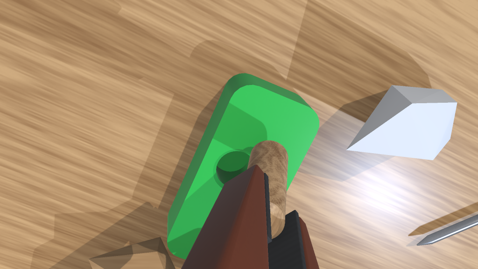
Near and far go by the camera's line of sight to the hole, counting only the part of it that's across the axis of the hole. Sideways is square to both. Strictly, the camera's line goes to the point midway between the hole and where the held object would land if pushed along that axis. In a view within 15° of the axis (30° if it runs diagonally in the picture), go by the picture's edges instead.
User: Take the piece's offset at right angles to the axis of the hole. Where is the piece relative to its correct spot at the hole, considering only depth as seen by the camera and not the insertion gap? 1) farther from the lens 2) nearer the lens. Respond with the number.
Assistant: 2
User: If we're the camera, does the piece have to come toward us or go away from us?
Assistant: away from us
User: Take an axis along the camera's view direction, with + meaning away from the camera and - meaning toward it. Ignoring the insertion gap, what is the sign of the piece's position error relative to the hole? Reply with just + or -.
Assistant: -
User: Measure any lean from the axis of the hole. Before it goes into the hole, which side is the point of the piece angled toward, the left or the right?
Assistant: It's angled toward the right.
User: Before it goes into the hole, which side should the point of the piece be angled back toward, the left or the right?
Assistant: It should be angled back toward the left.
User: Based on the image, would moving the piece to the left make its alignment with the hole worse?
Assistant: No
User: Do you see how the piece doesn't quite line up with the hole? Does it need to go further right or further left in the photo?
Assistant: It needs to go further left.
